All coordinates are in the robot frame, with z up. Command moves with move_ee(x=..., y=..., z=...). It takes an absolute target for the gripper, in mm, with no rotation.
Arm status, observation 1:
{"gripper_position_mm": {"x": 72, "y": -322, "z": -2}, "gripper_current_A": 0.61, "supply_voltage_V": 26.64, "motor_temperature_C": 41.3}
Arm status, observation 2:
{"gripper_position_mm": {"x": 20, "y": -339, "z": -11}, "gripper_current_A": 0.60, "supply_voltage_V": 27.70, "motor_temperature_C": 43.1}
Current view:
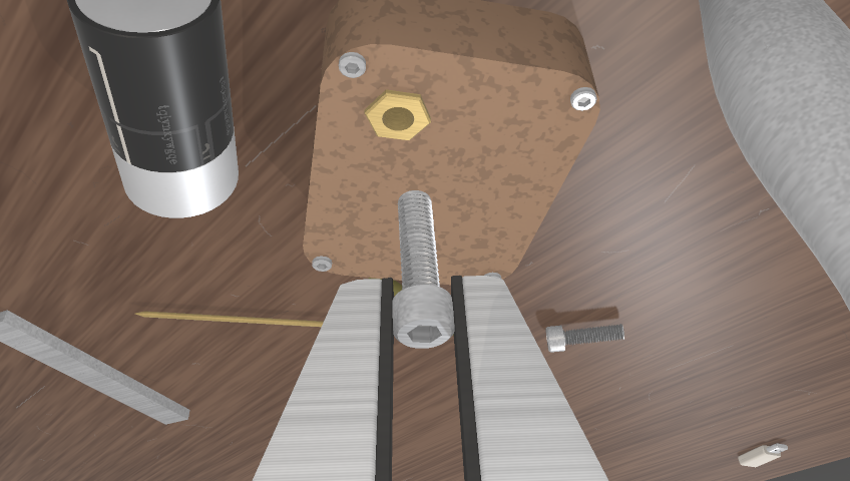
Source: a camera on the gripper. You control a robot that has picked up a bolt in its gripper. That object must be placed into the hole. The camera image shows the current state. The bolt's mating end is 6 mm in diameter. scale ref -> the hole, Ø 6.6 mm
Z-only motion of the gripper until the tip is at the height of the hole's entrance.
move_ee(x=20, y=-339, z=-38)
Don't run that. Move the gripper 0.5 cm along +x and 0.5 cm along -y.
move_ee(x=25, y=-344, z=-11)
